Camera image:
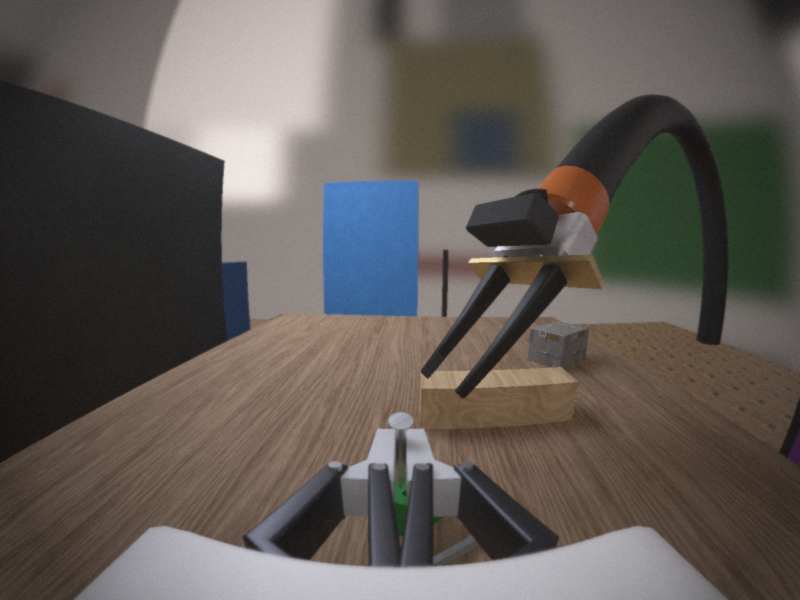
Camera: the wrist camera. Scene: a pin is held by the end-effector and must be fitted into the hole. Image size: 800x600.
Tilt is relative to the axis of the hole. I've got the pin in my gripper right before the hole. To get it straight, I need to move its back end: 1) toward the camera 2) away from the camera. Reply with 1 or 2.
2
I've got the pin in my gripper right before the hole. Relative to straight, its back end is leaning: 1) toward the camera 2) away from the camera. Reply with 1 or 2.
1
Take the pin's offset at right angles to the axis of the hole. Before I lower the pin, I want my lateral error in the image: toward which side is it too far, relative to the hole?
The left.
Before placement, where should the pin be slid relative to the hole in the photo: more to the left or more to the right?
It should be slid more to the right.
